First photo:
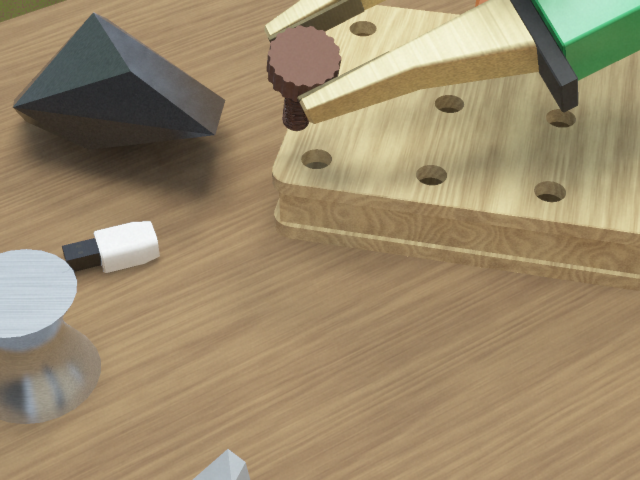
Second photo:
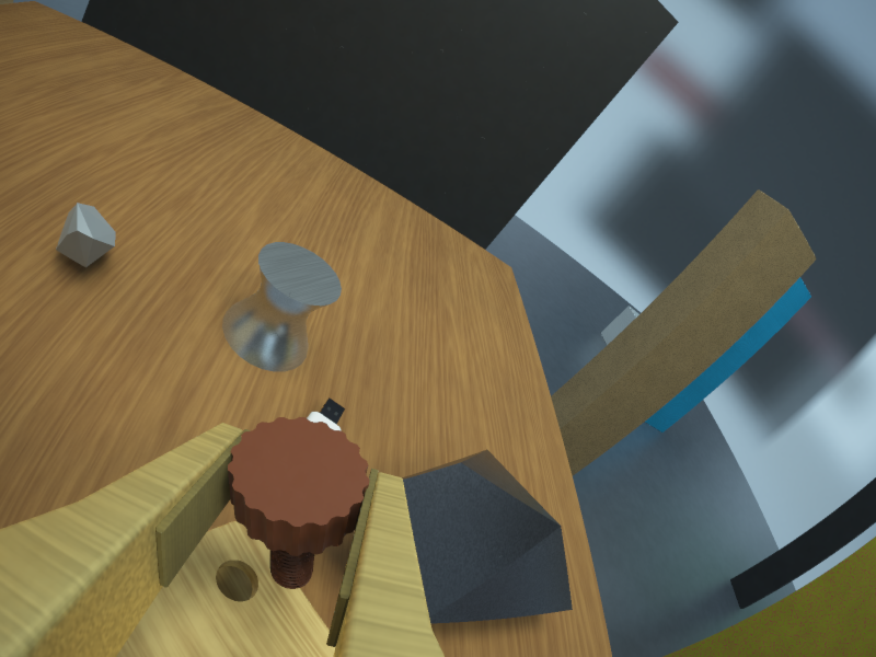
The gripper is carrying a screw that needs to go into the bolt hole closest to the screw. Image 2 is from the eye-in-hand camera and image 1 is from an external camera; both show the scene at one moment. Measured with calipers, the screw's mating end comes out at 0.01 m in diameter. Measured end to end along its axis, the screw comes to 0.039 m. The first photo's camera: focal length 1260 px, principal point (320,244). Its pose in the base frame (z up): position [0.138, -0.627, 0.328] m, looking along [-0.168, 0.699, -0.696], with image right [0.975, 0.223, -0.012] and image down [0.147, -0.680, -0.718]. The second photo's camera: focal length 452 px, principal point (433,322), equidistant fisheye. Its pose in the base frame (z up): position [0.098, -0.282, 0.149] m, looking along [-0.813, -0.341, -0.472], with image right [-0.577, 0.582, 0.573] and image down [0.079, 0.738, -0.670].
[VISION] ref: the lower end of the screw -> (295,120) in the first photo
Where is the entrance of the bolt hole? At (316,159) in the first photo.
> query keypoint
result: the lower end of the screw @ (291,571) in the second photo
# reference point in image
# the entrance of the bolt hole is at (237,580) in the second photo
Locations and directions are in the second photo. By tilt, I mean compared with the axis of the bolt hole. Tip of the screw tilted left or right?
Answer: Right

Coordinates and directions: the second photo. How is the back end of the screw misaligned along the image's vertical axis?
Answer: Tilted up

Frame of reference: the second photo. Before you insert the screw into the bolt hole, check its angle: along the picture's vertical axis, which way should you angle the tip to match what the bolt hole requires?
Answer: Up
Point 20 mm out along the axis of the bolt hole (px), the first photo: (315,114)
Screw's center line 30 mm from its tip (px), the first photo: (302,72)
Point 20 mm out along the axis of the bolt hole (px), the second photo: (260,558)
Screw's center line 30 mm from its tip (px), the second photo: (296,498)
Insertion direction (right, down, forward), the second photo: [-0.57, 0.67, 0.47]
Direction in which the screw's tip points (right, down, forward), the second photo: [-0.26, 0.84, 0.48]
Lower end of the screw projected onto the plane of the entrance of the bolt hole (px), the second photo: (274,584)
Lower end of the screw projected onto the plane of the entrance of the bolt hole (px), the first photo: (296,147)

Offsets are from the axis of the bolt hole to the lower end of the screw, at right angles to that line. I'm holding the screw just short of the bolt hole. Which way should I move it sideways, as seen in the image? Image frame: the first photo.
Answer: Right.
